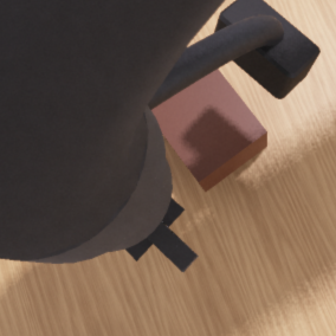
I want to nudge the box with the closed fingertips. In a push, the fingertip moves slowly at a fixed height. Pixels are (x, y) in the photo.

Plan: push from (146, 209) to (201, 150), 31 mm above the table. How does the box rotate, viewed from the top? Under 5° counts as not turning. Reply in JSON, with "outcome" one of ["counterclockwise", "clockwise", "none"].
{"outcome": "counterclockwise"}
